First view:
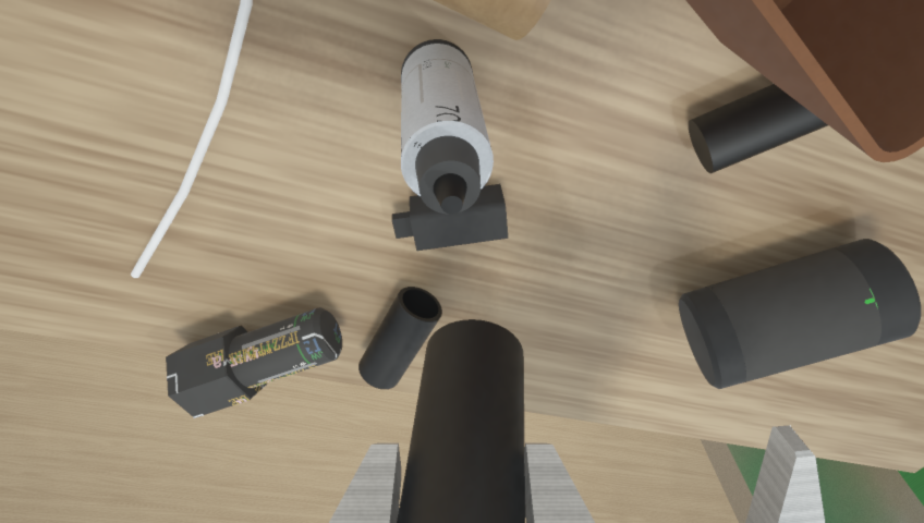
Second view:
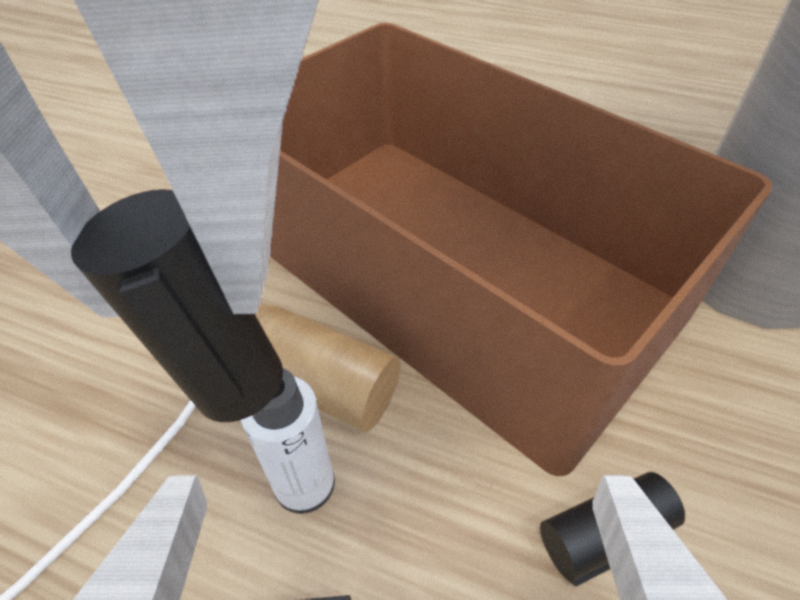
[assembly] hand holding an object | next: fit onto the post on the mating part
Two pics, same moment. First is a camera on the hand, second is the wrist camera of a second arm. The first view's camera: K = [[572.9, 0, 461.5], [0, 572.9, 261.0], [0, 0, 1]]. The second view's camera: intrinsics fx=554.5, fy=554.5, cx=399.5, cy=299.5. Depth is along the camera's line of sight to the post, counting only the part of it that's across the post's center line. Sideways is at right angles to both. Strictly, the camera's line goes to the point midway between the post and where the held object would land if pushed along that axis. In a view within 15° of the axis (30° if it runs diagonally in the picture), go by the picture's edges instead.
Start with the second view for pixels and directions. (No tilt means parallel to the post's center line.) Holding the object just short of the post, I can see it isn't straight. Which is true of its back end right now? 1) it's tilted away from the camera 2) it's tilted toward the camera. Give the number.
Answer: 1
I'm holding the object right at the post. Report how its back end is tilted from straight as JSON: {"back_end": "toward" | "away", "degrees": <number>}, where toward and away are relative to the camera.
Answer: {"back_end": "away", "degrees": 4.7}
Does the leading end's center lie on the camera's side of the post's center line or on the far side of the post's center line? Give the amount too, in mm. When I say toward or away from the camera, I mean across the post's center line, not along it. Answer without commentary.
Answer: camera's side, 17.9 mm
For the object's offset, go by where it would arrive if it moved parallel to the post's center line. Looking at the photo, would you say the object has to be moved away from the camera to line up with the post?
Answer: Yes
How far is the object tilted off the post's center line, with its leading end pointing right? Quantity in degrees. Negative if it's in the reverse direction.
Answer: 7.5
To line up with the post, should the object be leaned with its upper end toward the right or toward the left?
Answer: Its upper end should be leaned toward the right.
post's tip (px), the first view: [452, 205]
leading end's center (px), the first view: [474, 353]
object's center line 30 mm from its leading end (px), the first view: [463, 491]
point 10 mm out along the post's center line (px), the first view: [455, 232]
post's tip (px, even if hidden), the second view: [266, 373]
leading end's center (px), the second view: [239, 382]
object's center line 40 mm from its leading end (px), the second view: [147, 248]
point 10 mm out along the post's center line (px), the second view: [259, 352]
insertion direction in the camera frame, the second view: [0.01, 0.65, 0.76]
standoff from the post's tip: 26.0 mm
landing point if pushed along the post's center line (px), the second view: [262, 437]
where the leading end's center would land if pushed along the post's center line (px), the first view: [464, 271]
